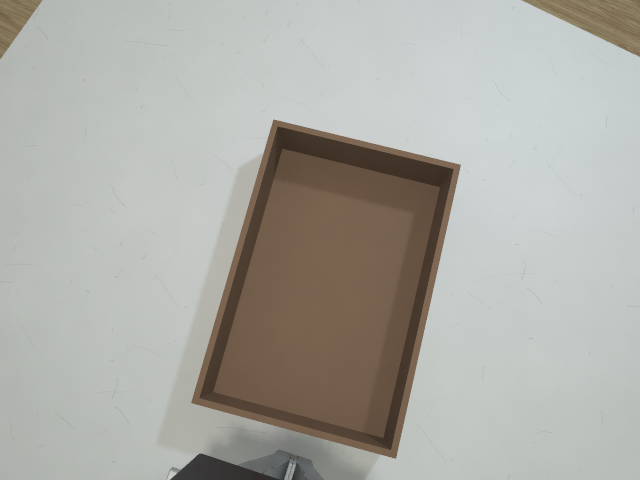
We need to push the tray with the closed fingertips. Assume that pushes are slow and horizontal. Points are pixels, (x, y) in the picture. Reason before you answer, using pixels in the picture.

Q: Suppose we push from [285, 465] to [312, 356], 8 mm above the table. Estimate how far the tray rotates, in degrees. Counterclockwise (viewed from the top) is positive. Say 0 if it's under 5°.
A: Center of mass: [330, 284]
The line of the push goes through the center of mass.
That leaves almost no lever to turn it.
Answer: 0
